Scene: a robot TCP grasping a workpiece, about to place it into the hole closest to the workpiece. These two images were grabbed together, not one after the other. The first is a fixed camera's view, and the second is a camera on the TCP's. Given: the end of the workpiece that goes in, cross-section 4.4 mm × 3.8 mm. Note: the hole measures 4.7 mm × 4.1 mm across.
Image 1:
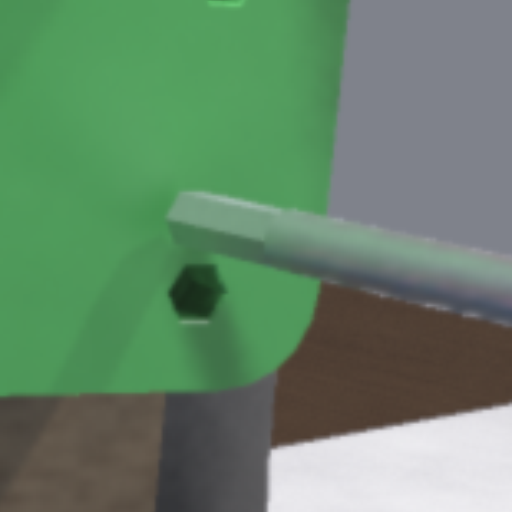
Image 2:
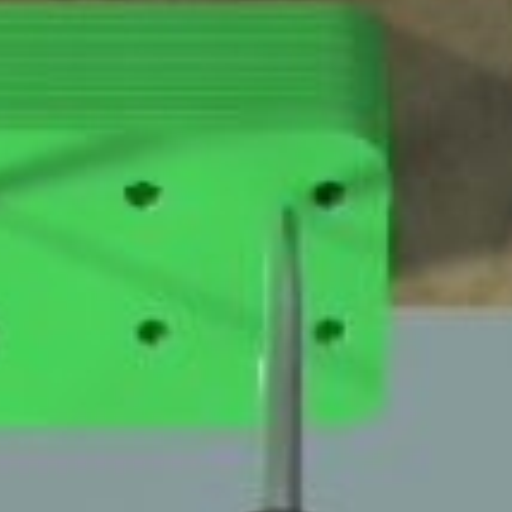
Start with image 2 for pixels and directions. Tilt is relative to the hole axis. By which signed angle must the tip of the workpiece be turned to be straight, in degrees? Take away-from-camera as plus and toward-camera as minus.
-16°
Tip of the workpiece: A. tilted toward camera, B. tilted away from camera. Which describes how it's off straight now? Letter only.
B
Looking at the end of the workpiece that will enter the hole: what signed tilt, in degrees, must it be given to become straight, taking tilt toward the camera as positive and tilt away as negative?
16°
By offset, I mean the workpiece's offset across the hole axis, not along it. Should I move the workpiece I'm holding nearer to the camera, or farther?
I should move it nearer.
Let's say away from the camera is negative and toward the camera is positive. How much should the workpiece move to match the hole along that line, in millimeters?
+2.5 mm
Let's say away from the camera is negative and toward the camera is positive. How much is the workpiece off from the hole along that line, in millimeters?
-2.5 mm
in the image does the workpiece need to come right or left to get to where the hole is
right
